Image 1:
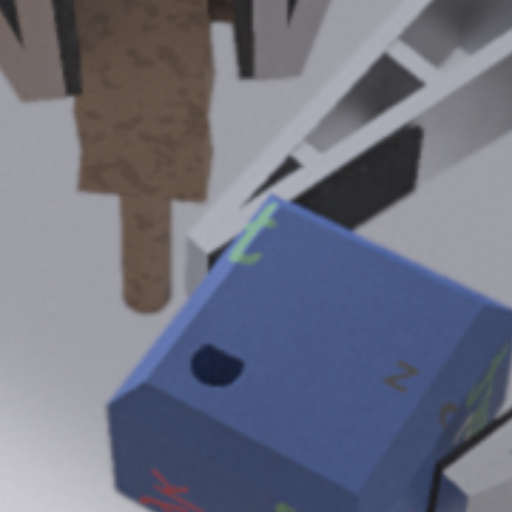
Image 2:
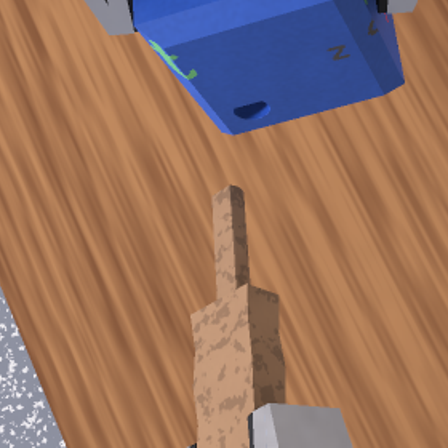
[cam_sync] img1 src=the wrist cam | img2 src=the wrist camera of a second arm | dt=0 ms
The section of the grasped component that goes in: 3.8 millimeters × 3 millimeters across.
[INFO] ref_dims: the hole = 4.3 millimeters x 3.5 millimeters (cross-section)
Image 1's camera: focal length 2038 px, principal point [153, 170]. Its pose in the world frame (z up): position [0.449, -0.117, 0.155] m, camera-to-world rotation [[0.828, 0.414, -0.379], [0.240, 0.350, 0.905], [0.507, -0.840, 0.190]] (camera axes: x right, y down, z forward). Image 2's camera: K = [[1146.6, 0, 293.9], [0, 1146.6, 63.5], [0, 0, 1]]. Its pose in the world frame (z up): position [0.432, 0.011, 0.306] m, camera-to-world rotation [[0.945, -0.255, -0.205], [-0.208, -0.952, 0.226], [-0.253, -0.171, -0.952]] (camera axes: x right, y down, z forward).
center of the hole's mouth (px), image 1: [217, 364]
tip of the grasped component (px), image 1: [147, 296]
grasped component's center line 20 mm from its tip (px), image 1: [145, 118]
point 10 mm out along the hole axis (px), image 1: [215, 291]
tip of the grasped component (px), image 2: [227, 193]
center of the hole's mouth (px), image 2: [251, 110]
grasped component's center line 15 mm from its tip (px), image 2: [234, 310]
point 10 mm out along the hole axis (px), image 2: [258, 184]
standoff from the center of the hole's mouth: 9 mm
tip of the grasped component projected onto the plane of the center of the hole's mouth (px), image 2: [222, 129]
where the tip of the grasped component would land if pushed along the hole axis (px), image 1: [151, 359]

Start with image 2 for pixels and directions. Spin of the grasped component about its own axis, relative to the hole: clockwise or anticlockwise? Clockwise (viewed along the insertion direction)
anticlockwise

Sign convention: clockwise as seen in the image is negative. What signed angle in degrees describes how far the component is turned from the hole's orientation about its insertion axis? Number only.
26

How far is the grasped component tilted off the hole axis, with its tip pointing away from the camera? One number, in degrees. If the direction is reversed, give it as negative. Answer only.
3

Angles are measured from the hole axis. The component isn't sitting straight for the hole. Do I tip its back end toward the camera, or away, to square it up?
Away

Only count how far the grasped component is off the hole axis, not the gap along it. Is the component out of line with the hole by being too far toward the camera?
No

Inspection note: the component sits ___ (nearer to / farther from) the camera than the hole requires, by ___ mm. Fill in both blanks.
Farther from, 4 mm
